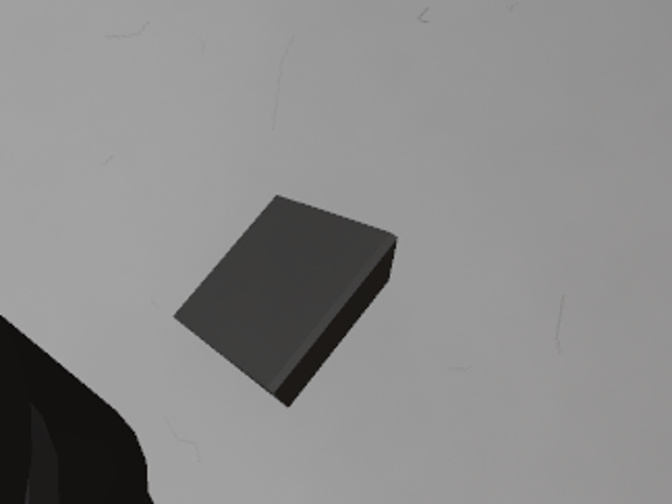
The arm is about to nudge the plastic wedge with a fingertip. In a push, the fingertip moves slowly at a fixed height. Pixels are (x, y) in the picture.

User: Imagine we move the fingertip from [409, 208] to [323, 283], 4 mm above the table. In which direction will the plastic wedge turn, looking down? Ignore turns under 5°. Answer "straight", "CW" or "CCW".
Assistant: straight
